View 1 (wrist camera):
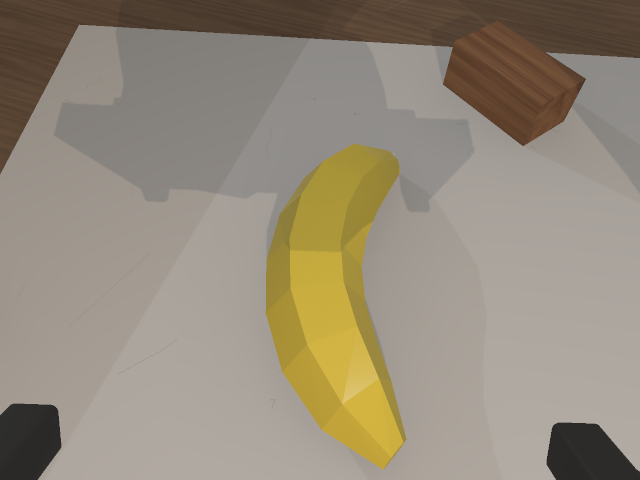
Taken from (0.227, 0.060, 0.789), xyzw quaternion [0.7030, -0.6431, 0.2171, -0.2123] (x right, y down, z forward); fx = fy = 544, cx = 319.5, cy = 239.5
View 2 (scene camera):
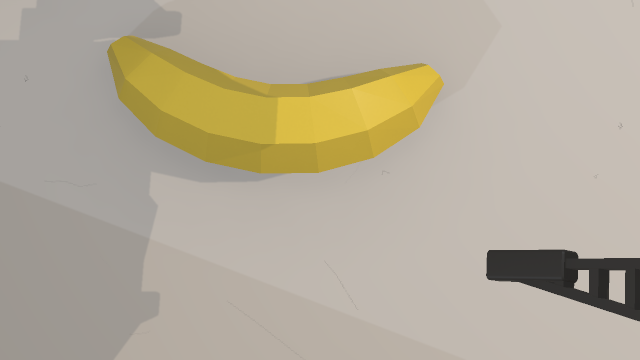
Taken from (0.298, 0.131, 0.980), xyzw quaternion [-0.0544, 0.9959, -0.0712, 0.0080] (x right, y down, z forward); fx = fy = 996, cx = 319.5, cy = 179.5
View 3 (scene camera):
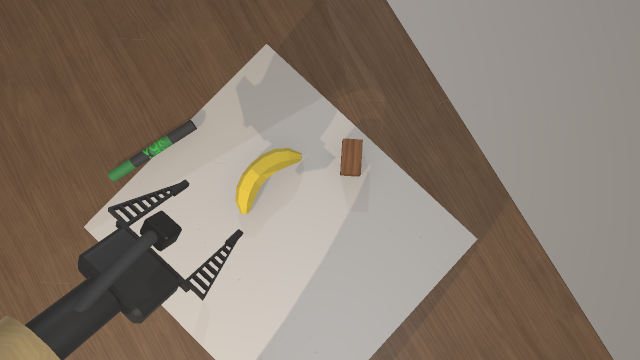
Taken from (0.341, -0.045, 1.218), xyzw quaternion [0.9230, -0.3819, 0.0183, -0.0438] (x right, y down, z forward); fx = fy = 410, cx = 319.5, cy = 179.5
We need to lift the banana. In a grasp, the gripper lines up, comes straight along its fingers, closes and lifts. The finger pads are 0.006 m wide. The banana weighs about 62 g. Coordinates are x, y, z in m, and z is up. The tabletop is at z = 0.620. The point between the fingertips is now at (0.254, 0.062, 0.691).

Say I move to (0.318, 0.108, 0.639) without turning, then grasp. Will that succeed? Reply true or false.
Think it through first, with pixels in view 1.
Open fingertips: (48, 262) and (314, 272)
Their height above the table: 0.019 m
Way in: a finger hits the banana at (317, 306).
Answer: false
